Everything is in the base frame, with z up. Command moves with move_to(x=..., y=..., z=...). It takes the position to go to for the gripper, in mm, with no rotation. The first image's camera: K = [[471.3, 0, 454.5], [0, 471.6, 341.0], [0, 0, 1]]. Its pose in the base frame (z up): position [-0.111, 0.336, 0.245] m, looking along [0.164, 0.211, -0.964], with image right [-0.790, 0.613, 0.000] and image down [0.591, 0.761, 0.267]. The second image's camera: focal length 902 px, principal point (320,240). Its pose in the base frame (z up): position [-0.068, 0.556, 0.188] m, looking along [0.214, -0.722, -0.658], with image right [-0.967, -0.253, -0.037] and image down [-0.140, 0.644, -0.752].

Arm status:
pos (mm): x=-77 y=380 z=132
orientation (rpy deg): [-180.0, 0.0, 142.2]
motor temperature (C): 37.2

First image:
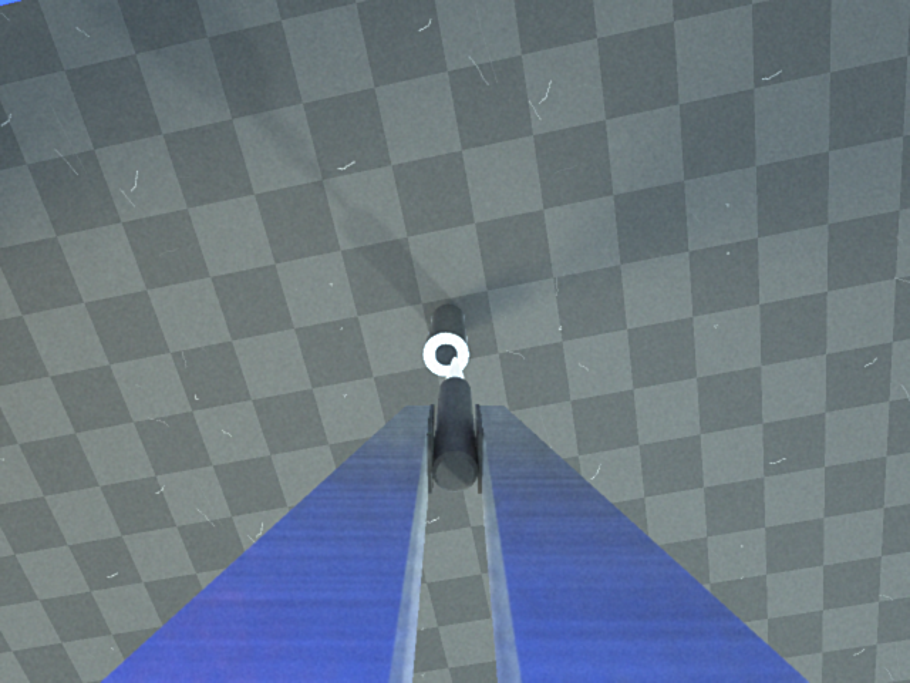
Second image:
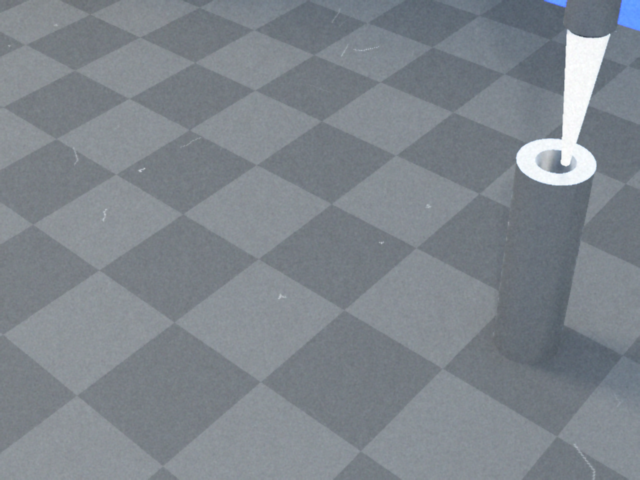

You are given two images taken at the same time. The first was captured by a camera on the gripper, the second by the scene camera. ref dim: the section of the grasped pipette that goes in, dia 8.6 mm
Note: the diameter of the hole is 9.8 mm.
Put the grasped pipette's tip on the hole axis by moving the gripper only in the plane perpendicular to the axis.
move_to(x=-75, y=377, z=132)
